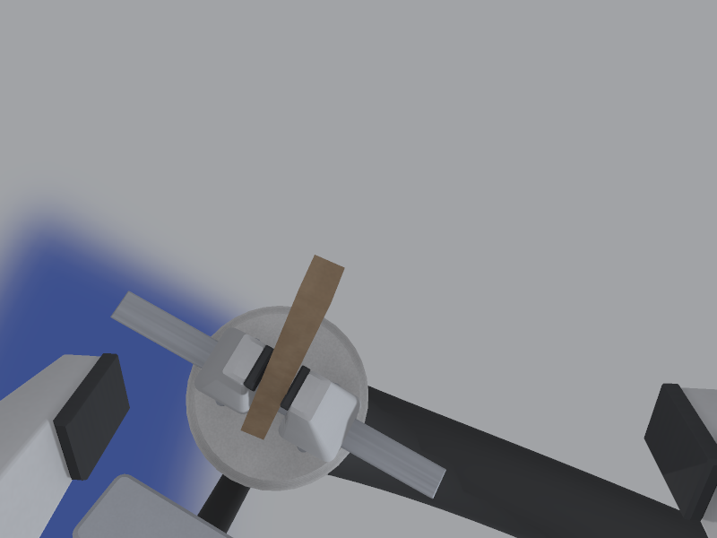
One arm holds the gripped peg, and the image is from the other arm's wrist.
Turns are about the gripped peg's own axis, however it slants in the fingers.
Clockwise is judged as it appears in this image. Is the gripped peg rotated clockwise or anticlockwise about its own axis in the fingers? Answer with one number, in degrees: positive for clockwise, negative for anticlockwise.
-7
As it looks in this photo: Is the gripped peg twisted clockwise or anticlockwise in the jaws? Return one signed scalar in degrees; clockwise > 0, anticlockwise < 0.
-7
